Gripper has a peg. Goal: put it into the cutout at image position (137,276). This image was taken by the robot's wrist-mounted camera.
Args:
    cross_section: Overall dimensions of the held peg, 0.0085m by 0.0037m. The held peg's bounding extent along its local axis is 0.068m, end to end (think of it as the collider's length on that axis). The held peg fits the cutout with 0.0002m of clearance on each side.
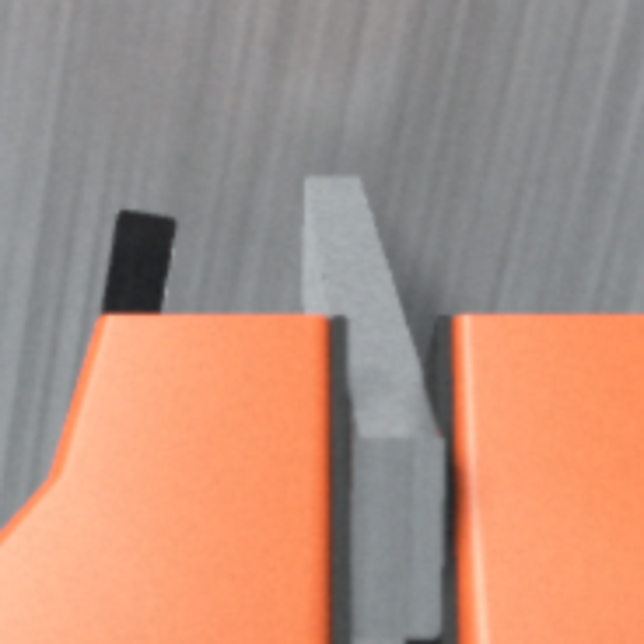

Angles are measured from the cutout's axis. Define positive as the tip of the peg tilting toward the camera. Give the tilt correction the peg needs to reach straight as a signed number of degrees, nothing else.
9.3
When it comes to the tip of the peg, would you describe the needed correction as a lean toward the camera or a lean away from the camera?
Toward
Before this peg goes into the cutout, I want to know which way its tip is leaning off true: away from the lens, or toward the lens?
Away from the lens
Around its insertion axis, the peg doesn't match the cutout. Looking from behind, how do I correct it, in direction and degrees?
Clockwise by 9.9°
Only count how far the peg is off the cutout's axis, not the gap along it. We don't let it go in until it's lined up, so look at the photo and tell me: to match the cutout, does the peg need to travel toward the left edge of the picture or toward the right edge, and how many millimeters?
Toward the left edge, 12.7 mm
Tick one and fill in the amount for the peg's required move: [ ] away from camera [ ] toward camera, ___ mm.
Away from camera, 5.5 mm
